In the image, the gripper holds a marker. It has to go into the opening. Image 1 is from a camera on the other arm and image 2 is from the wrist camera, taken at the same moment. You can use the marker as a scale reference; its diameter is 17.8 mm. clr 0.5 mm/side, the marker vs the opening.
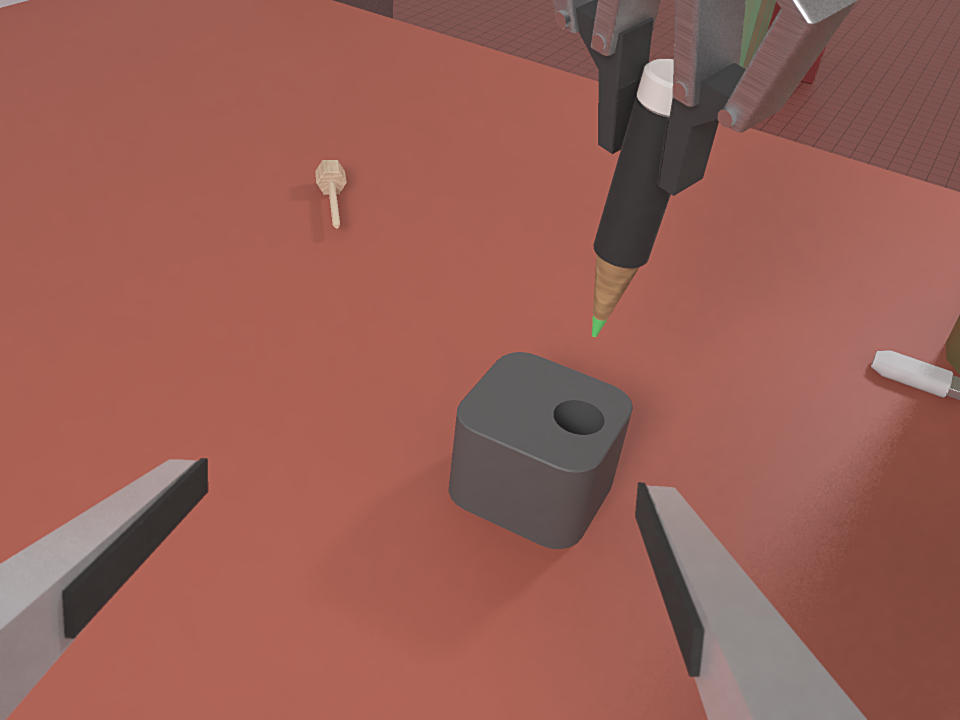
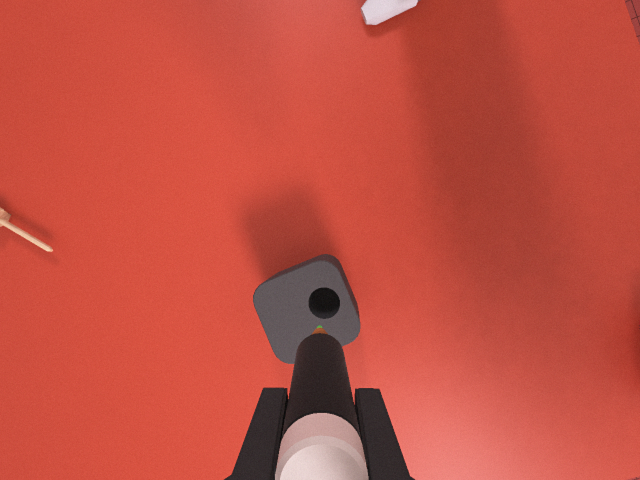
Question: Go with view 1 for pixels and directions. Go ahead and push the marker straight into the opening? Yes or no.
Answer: No. Tilt the marker's back end 4° to the left and 3° further from the camera, pivoting on its leading end. Shift the marker 0.8 mm to the right and 2.0 mm further from the camera. Then push it straight in.
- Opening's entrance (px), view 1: x=578, y=417
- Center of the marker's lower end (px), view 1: x=594, y=335
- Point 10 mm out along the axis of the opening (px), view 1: x=583, y=396
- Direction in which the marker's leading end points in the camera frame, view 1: [-0.15, 0.73, 0.67]
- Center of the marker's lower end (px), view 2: x=319, y=327
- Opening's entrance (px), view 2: x=324, y=303
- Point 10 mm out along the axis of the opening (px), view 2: x=322, y=307
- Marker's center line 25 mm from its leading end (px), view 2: x=319, y=346
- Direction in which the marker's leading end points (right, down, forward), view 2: [-0.01, -0.05, 1.00]
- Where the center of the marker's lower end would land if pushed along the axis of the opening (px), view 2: x=325, y=306
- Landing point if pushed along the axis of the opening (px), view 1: x=575, y=420
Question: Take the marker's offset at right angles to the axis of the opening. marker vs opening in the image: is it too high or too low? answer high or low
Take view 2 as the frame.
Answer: low
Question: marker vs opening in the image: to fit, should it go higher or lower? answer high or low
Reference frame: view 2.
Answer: high
